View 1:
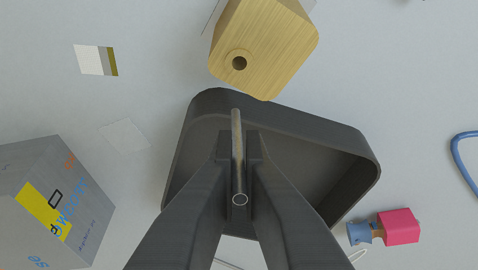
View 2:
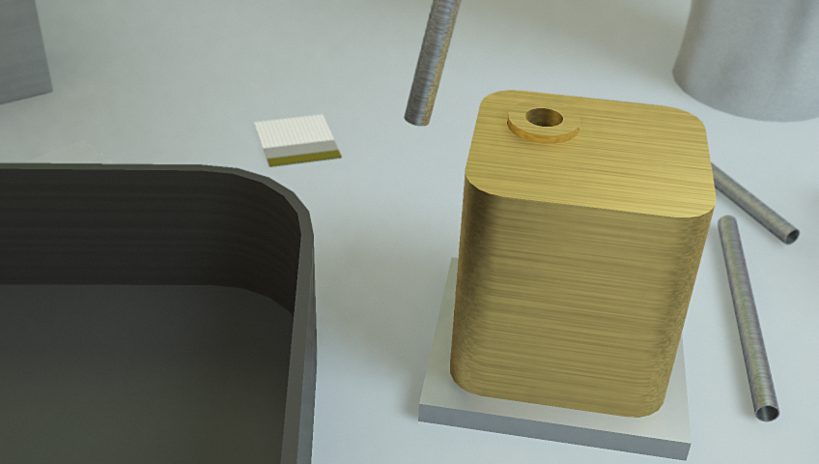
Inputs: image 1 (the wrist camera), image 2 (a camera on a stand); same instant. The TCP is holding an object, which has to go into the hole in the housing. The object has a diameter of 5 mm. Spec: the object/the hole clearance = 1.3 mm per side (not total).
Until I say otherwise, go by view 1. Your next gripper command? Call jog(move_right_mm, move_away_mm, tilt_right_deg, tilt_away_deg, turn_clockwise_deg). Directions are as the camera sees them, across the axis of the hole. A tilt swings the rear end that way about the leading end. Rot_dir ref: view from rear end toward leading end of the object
jog(1.9, -26.7, -2, 11, 0)
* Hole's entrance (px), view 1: (239, 63)
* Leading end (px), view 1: (235, 112)
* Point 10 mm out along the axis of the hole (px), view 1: (239, 72)
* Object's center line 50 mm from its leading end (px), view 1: (238, 163)
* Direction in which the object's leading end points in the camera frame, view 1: [-0.03, -0.47, 0.88]
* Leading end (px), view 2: (416, 119)
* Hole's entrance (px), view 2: (544, 117)
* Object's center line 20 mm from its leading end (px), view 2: (441, 22)
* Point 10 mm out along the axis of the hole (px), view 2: (550, 72)
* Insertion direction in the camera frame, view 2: [-0.03, 0.81, 0.59]
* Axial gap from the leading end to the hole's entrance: 3.0 mm
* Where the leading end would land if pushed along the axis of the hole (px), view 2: (416, 133)
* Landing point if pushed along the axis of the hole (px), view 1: (235, 109)
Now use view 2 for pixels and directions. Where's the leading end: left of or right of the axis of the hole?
Left
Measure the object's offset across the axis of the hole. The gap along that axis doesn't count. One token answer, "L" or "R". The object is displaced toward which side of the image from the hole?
L
